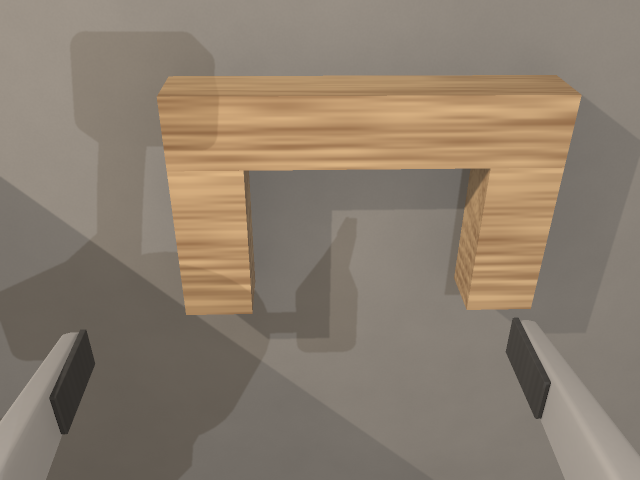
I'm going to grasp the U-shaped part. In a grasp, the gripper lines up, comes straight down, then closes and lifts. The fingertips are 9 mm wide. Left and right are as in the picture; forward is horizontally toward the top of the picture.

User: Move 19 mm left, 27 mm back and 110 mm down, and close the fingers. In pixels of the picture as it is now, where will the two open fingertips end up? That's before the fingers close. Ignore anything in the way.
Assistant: (135, 206) and (359, 201)

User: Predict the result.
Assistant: It's held firmly, and lifts cleanly.
